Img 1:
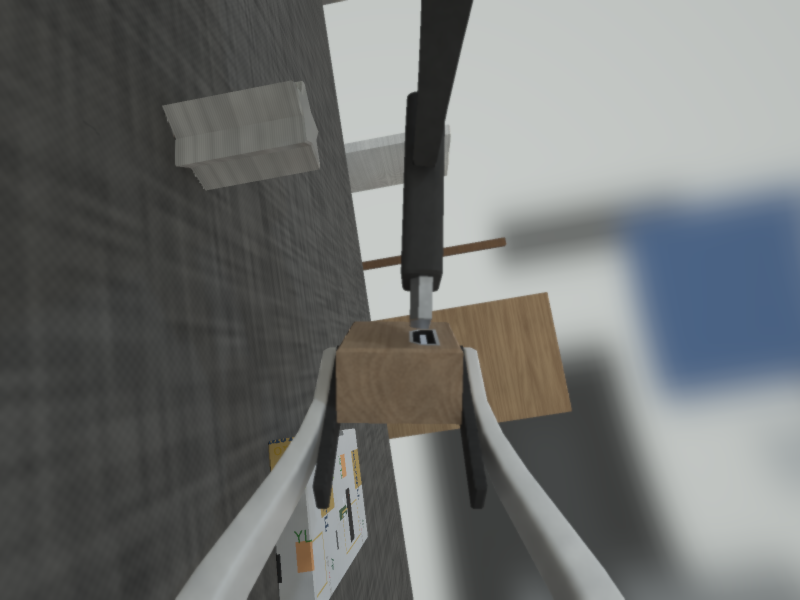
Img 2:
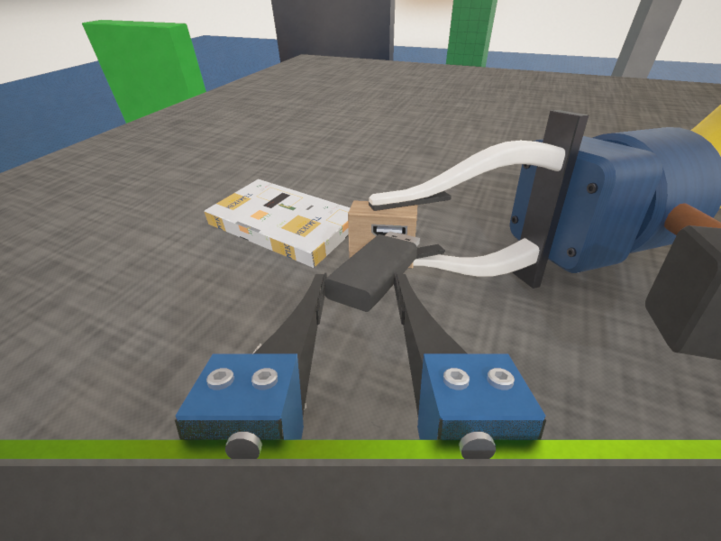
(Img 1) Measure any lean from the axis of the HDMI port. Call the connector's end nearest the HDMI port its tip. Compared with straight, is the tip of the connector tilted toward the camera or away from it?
The tip is tilted 20° toward the camera.
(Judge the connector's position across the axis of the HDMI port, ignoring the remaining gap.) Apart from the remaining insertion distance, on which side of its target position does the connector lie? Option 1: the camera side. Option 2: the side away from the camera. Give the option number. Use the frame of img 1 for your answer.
1
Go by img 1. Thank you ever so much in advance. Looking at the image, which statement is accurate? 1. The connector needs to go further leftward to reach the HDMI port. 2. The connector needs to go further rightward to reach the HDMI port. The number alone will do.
2
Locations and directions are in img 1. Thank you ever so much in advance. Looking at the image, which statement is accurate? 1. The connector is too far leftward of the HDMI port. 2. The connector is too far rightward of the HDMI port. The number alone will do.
1
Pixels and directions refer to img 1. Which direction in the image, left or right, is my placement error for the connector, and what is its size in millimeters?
Left, 0.8 mm
